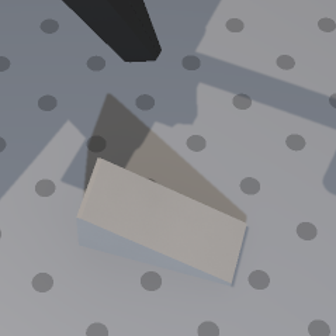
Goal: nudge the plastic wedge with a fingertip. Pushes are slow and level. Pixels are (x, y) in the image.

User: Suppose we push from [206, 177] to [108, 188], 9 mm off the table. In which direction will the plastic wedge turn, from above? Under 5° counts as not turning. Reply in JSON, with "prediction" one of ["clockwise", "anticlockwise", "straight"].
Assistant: {"prediction": "anticlockwise"}
